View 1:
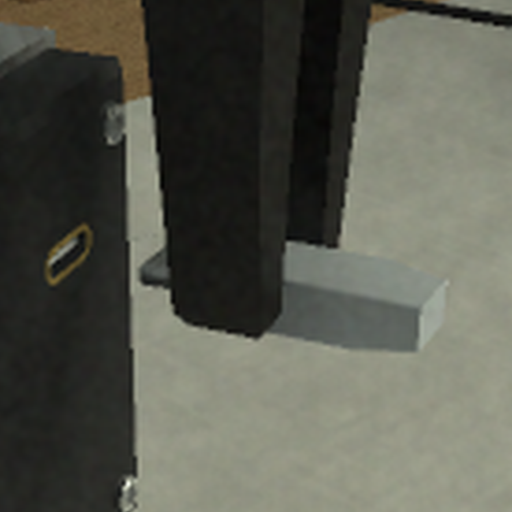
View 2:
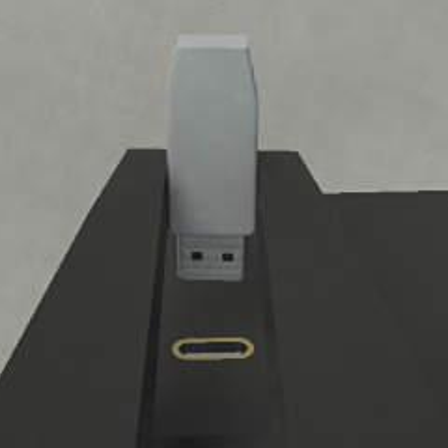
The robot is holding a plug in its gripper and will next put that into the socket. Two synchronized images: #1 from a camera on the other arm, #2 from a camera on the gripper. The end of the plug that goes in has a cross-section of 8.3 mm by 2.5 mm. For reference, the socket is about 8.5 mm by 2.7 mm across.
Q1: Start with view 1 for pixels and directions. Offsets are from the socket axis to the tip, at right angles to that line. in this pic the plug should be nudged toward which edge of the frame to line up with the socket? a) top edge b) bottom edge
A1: b
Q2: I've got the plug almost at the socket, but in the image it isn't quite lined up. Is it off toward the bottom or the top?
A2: top
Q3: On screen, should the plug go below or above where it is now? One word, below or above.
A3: below
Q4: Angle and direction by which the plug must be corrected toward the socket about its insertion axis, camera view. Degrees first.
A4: 4° counterclockwise
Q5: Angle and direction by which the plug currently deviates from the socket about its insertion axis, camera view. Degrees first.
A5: 4° clockwise
